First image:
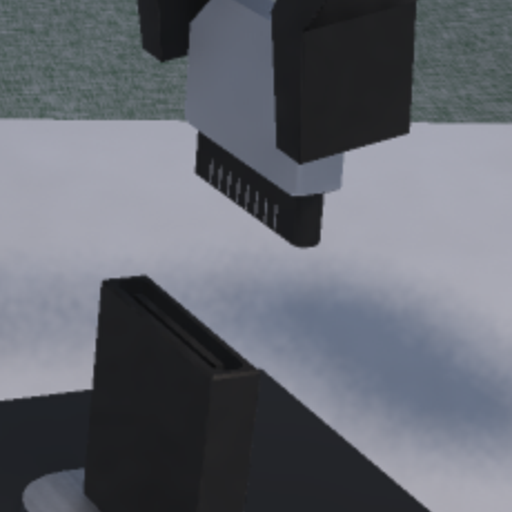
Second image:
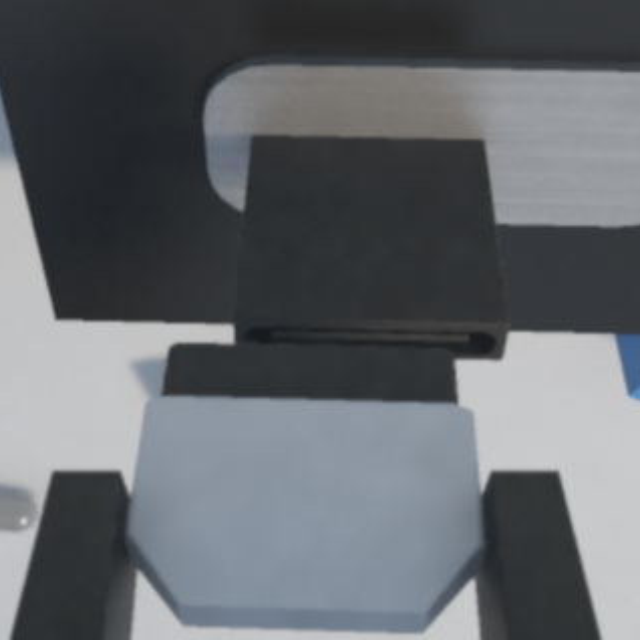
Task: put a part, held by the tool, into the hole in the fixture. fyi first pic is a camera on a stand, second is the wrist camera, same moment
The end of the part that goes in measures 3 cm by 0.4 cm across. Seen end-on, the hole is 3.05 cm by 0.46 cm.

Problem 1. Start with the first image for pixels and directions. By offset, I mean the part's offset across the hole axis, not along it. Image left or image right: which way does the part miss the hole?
Image right
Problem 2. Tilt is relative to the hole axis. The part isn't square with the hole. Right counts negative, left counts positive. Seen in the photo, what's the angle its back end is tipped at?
2°
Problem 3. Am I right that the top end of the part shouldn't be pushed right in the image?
No
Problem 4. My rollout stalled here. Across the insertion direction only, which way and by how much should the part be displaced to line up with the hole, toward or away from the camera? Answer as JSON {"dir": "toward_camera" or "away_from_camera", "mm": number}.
{"dir": "toward_camera", "mm": 12.7}
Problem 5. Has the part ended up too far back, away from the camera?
Yes
